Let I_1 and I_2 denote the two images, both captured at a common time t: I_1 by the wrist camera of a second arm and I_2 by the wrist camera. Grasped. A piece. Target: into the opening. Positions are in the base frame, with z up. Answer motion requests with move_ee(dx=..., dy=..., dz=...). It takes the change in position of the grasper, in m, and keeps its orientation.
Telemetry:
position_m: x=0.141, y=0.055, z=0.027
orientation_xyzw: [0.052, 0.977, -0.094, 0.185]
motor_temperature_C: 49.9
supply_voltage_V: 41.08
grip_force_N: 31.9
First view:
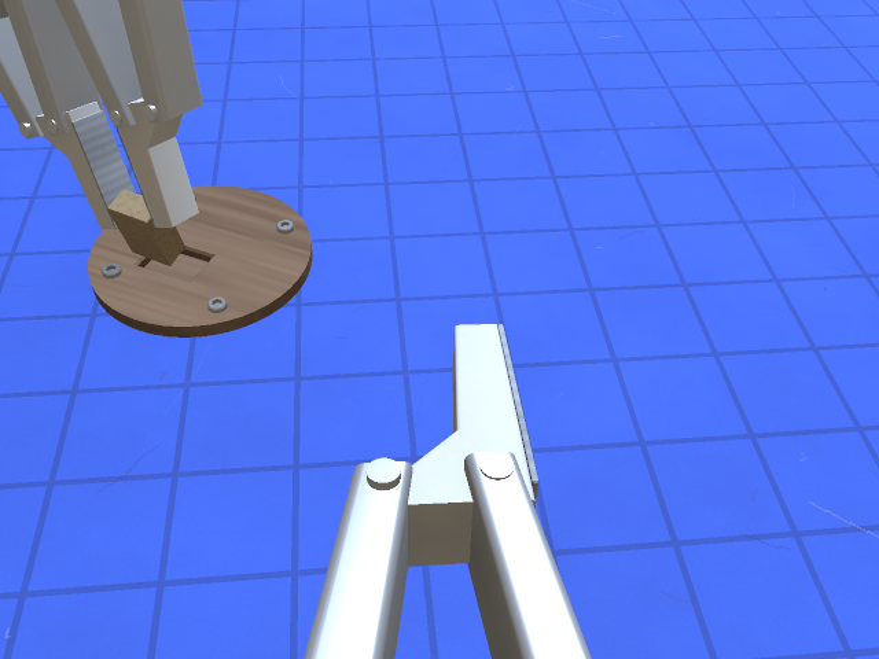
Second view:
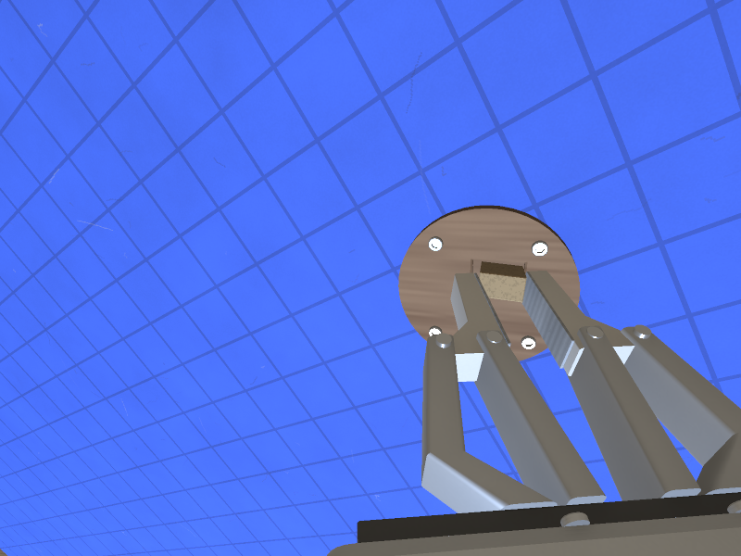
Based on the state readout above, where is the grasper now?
x=0.141, y=0.055, z=0.027
